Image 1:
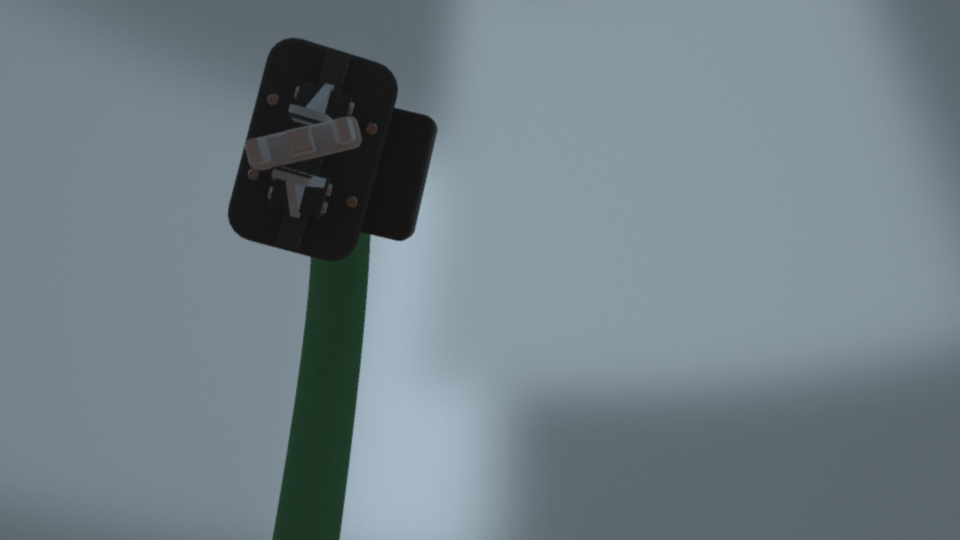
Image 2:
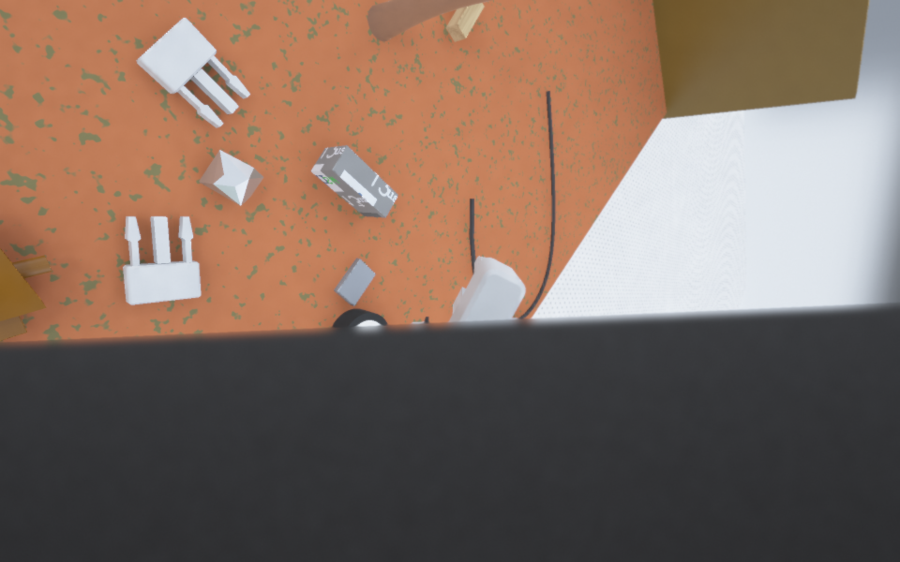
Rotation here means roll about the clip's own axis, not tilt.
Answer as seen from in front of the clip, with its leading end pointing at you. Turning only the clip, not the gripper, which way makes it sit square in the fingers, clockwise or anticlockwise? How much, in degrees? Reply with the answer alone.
clockwise, 30 deg

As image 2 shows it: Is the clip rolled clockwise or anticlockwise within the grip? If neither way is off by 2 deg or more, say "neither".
clockwise

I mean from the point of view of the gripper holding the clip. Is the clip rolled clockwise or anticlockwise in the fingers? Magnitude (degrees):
clockwise, 30 deg

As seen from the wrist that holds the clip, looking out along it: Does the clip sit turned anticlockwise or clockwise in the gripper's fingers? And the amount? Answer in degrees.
clockwise, 30 deg

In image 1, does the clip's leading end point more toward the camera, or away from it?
toward
